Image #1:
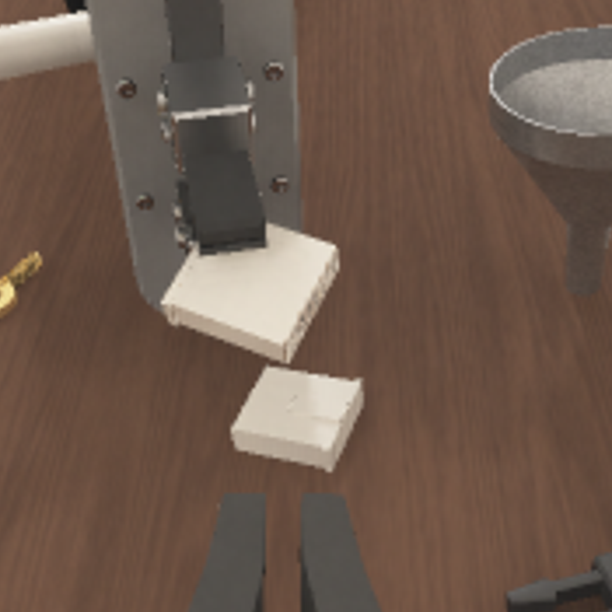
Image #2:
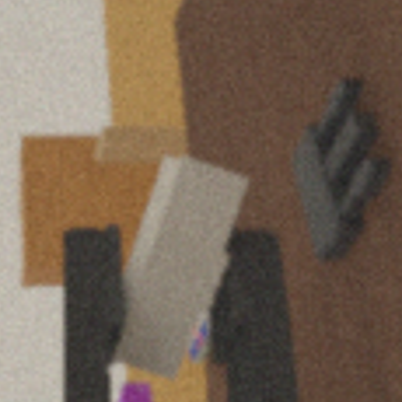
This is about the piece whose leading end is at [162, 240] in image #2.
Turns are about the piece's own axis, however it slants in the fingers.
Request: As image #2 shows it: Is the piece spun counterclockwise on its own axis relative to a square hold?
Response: no
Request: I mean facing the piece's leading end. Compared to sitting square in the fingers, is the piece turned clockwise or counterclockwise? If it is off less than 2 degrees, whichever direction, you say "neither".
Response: counterclockwise
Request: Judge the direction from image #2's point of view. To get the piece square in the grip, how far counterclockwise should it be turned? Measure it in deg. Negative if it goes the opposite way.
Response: 18
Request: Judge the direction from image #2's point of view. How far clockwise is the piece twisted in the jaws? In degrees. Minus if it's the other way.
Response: 18
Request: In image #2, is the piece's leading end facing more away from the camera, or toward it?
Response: away
